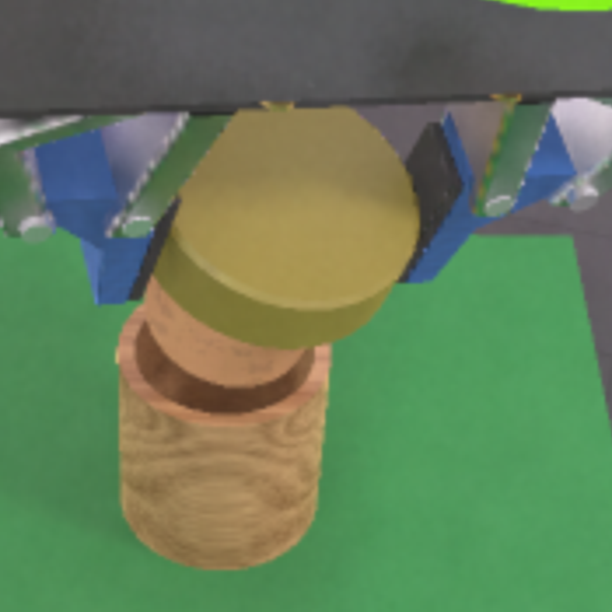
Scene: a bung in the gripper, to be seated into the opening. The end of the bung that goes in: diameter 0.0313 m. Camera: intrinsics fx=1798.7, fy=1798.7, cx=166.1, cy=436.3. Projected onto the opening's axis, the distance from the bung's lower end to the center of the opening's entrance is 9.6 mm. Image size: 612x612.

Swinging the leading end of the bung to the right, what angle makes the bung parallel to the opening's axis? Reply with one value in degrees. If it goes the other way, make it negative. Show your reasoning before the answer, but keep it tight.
Leading end at (227, 313)
30 mm back along its center line: (276, 212)
If it were straight, that would be at (232, 176)
The difference has a component of 44.9 px to the right
At about 6.25 px/mm, that's 44.9 / 6.25 = 7.2 mm
Its top leans asin(7.2 / 30) = 14° that way, so its leading end points to the left
Answer: 14

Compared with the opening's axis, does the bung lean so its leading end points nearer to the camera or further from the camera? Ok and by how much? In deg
further, 13°

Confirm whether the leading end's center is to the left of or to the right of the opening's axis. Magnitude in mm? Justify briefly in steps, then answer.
Leading end at (227, 313), opening at (224, 349)
Gap along the axis ≈ 9.6 mm
Pushed straight in, it lands at (225, 353)
Its miss has a component of 1.3 px to the right
Scale that way ≈ 5.64 px/mm
Offset = 1.3 / 5.64 = 0.2 mm
Answer: right, 0.2 mm

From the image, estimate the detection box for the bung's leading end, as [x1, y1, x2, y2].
[145, 243, 307, 386]

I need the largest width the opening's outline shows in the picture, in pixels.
180 px

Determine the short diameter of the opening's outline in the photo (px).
124 px

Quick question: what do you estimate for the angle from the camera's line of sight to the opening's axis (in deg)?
46°

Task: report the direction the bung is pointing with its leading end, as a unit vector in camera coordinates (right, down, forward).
[-0.23, 0.48, 0.85]
